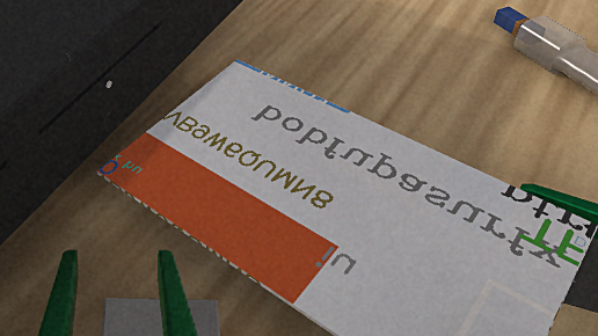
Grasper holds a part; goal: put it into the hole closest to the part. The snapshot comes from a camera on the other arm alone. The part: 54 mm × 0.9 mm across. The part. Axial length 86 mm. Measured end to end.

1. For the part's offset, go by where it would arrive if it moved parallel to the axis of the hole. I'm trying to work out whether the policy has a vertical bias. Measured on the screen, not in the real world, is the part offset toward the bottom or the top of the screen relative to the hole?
Bottom
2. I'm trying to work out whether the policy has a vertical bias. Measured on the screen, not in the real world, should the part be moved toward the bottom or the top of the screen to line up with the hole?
Top
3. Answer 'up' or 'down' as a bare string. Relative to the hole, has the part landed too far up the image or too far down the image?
down
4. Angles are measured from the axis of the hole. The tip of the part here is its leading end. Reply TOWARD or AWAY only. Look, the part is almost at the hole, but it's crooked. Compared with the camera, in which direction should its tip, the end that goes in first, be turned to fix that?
TOWARD
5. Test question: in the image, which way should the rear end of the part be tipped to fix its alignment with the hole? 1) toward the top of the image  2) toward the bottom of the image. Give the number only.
1
